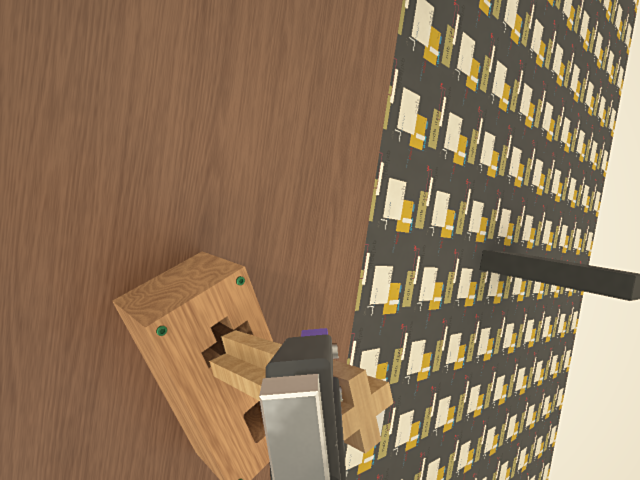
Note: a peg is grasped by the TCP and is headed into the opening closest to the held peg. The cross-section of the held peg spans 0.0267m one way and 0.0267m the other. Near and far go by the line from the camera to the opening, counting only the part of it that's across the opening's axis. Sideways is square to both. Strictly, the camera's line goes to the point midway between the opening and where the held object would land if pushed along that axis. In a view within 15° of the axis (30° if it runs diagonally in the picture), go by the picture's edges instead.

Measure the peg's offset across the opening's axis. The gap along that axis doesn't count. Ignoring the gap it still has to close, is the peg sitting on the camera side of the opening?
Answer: No

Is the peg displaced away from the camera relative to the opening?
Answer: Yes

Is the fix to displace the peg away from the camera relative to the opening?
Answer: No

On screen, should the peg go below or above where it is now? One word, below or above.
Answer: above

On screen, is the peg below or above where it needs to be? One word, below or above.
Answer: below

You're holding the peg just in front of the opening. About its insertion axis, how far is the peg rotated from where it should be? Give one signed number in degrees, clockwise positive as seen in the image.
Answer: +12.2°

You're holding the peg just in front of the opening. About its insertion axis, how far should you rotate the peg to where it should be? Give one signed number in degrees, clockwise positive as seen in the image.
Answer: -12.2°

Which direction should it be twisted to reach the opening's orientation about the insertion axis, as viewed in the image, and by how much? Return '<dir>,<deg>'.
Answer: counterclockwise,12.2

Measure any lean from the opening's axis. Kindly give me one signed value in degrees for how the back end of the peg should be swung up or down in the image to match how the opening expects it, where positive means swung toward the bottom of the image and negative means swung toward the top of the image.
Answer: +5.3°

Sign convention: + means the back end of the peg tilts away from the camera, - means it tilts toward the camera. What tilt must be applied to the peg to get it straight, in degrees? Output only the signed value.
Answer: +9.9
